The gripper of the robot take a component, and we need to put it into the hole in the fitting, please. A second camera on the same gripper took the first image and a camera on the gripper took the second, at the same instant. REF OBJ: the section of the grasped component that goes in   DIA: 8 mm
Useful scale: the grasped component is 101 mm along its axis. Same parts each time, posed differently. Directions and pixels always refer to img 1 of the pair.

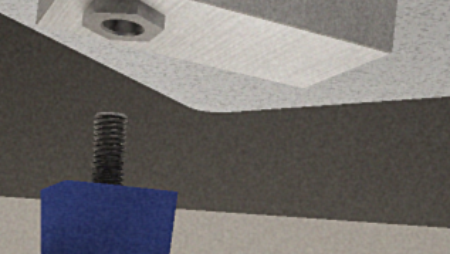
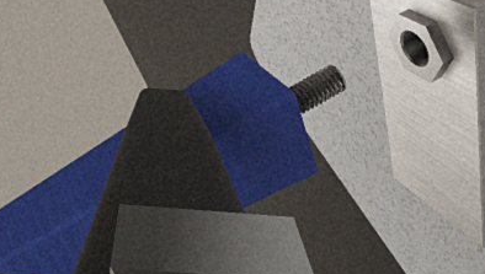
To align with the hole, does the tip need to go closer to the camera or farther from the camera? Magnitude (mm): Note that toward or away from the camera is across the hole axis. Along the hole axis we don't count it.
5.8 mm closer
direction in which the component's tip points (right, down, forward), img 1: [0.06, -1.00, 0.03]

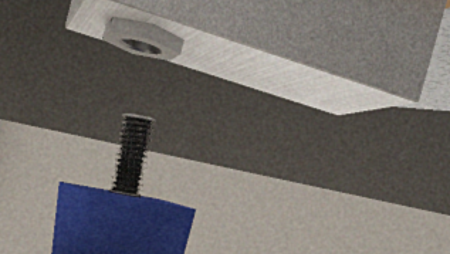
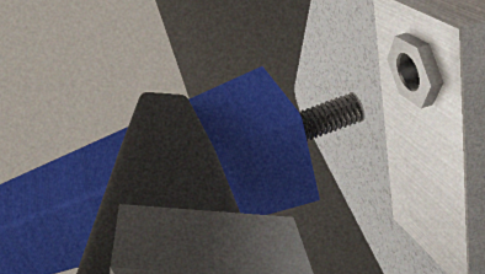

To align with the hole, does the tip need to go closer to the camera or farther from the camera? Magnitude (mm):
3.1 mm farther
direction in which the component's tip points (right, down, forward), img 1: [0.18, -0.98, -0.11]
